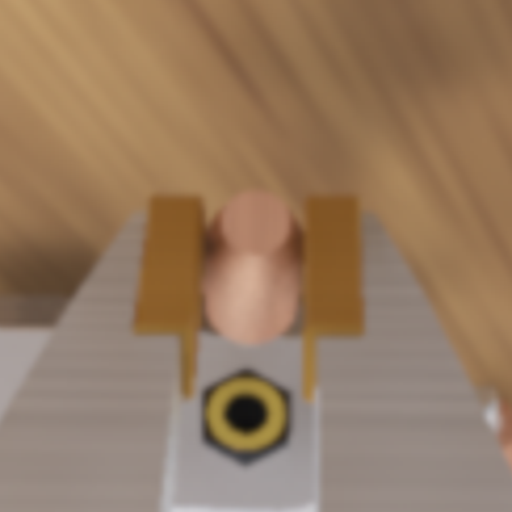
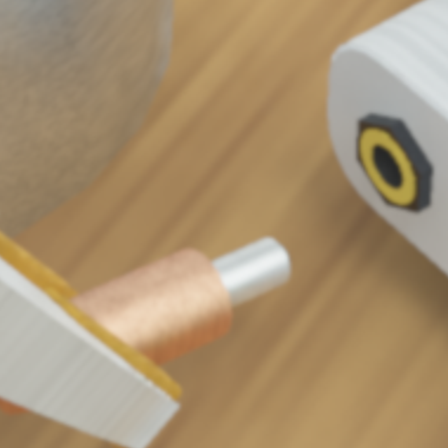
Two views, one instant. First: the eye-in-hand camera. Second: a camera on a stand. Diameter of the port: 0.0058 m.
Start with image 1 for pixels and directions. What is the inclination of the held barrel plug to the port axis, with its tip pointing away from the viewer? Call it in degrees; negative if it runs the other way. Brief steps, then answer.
Tip at x=249, y=325
30 mm back along its center line: x=254, y=245
If it were straight, that would be at x=257, y=202
The difference has a component of 41.7 px toward the viewer
At about 8.65 px/mm, that's 41.7 / 8.65 = 4.8 mm
Its back end leans asin(4.8 / 30) = 9° that way, so its tip points away from the viewer
Answer: 9
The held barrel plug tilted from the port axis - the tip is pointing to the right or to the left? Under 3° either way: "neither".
neither
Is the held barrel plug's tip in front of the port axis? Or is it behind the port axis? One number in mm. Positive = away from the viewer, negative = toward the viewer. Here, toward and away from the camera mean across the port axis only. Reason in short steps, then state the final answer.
Image 1: tip at x=249, y=325, port at x=246, y=413
Image 2: tip at x=279, y=258, port at x=387, y=166
Let g be the gap along the axis, d the offset away from image 1's camera, and s the offset to the right in image 1
s ≈ -0.3 mm
In image 1 it looks 10.3 mm out along the axis: 0.38 g + 0.92 d = 10.3
In image 2 it looks 15.6 mm out along the axis: 0.88 g + 0.39 d + 0.27 s = 15.6
Solving: g = 15.7 mm, d = 4.7 mm
Answer: 4.7
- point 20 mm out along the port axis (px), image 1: x=250, y=347
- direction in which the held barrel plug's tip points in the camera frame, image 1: [0.02, 0.24, 0.97]
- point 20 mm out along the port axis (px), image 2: x=248, y=246
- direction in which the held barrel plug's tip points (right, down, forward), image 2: [0.76, -0.32, 0.57]
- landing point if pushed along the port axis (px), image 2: x=386, y=196
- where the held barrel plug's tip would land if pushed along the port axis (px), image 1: x=246, y=378
